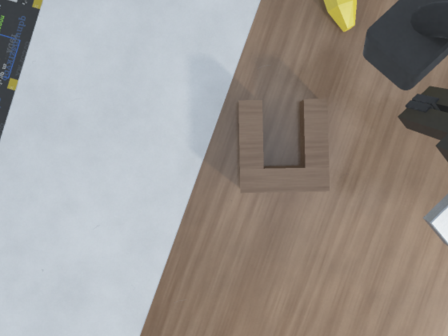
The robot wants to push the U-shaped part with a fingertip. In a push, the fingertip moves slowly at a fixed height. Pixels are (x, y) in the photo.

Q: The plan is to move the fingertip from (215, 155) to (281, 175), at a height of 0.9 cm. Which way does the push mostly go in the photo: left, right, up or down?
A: right

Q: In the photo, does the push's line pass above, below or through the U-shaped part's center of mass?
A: Below it

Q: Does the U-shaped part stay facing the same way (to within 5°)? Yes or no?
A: No
